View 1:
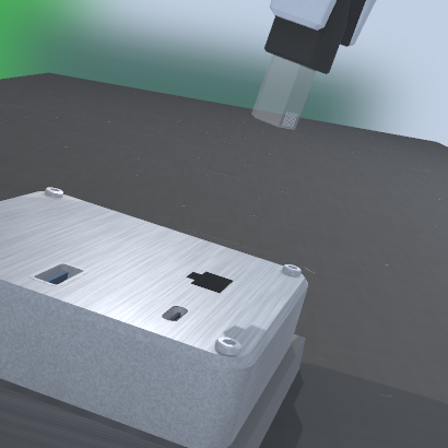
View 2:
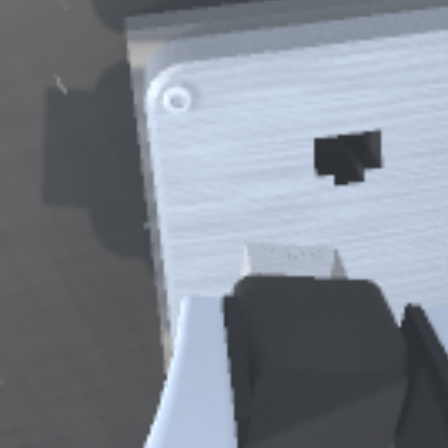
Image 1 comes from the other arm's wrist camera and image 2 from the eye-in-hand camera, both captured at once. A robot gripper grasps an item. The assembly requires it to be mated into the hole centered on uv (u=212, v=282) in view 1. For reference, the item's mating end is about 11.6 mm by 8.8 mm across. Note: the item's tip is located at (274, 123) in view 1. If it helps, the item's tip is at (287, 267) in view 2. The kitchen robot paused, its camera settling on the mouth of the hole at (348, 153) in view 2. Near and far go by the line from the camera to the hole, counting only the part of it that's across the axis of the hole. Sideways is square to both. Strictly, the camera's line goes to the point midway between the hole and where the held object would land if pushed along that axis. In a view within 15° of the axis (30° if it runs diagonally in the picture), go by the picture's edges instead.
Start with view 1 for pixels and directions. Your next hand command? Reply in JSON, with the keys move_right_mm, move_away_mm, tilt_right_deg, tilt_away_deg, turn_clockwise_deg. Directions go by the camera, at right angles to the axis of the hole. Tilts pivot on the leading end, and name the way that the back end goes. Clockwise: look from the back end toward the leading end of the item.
{"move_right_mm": -4.5, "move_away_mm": -16.5, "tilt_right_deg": -5, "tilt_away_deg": -2, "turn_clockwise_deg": -11}
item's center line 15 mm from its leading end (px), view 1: (296, 63)
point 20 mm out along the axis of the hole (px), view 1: (234, 199)
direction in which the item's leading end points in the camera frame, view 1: [-0.34, 0.91, 0.23]
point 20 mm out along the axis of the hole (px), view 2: (380, 201)
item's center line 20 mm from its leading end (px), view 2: (307, 348)
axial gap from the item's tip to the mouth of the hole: 37.1 mm
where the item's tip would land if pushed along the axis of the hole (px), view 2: (251, 160)
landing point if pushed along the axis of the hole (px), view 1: (235, 267)
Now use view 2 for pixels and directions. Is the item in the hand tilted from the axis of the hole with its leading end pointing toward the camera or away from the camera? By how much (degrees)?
5 degrees away
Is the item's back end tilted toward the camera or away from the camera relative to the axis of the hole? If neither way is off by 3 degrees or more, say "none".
toward
